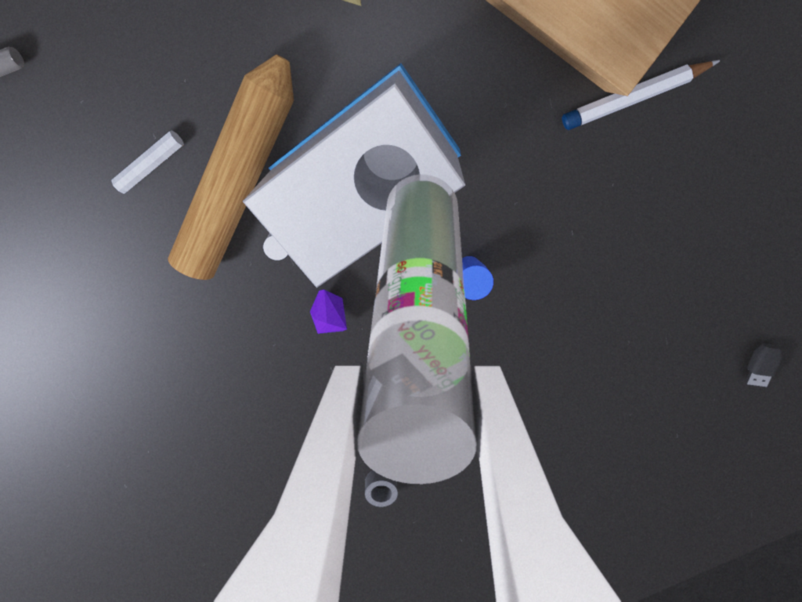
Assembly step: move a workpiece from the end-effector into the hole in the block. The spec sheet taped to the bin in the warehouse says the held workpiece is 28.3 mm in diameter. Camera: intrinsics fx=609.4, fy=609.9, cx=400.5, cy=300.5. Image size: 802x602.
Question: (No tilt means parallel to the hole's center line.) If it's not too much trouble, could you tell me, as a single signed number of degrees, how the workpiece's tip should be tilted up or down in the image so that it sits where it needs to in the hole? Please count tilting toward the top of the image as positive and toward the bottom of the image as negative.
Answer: -11°

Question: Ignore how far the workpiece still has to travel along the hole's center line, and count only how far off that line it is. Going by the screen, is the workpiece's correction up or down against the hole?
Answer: The correction is up on the screen.

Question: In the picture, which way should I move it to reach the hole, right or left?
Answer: left
